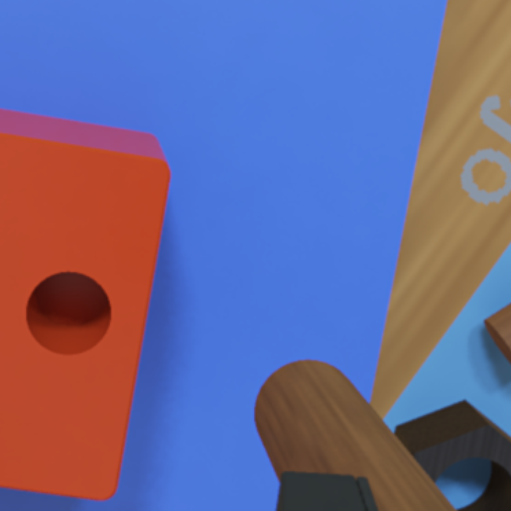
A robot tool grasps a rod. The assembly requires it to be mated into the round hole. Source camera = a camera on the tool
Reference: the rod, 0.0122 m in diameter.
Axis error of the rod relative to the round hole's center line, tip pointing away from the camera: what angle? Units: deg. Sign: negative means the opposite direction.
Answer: 3
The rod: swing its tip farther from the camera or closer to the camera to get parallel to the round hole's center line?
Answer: closer
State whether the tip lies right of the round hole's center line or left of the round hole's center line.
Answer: right
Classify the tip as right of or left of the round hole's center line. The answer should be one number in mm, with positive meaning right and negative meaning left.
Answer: 28.0
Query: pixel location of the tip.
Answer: (307, 412)
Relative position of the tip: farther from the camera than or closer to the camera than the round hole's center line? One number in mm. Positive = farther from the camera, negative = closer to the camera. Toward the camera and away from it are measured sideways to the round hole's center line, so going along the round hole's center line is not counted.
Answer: 6.2
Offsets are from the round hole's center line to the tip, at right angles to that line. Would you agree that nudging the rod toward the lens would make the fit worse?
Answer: No
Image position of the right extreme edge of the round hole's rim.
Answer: (110, 305)
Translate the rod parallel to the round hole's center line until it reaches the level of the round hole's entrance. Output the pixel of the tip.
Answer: (259, 319)
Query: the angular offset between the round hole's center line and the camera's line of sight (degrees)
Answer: 16
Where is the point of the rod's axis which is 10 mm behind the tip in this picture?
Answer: (325, 443)
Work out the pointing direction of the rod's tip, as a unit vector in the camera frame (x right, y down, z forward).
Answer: [-0.06, -0.05, 1.00]
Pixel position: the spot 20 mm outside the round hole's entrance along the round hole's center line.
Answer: (62, 355)
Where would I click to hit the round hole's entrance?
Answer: (68, 313)
